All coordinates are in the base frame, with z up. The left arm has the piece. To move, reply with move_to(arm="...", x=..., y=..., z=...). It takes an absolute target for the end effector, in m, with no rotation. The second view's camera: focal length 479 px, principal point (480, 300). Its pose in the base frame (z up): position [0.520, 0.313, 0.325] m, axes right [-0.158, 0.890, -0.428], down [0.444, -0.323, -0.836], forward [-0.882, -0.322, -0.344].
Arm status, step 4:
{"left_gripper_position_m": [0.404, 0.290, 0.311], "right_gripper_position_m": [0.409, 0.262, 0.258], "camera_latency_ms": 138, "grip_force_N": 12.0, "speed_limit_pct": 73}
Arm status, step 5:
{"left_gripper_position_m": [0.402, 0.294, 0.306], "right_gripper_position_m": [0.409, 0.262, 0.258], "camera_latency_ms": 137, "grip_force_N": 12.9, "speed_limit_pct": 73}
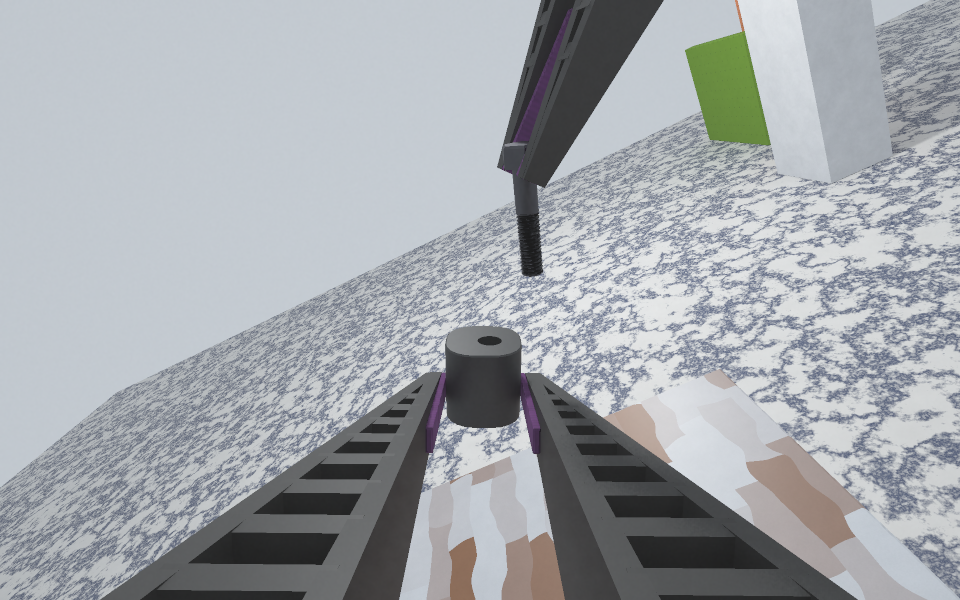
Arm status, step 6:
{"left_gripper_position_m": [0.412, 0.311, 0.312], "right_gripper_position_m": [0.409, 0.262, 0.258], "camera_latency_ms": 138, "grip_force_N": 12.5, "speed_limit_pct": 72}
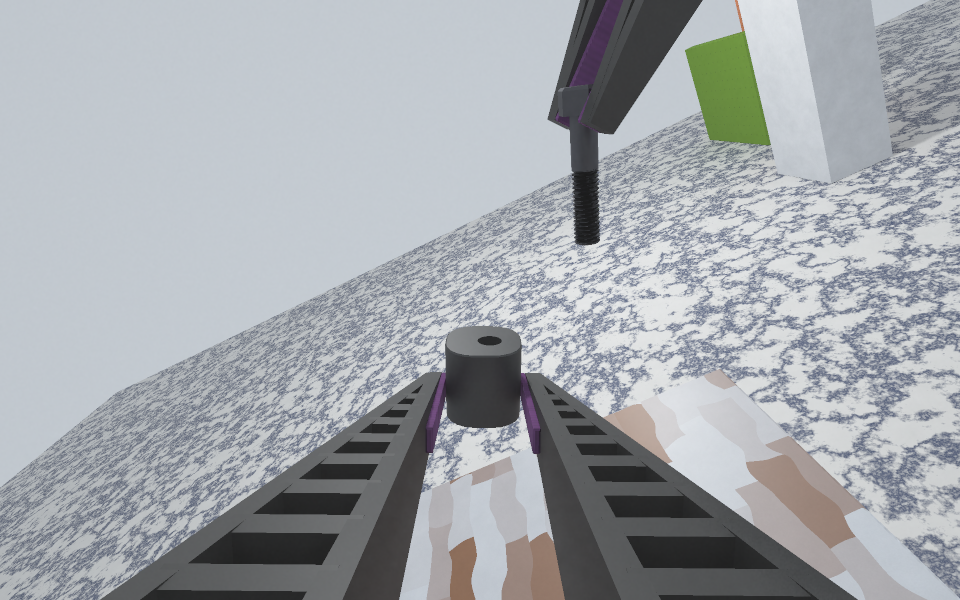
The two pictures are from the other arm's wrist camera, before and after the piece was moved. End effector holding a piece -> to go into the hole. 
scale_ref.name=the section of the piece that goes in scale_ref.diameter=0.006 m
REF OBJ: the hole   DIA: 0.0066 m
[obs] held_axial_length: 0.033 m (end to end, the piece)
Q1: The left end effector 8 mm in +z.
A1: move_to(arm="left", x=0.412, y=0.311, z=0.320)
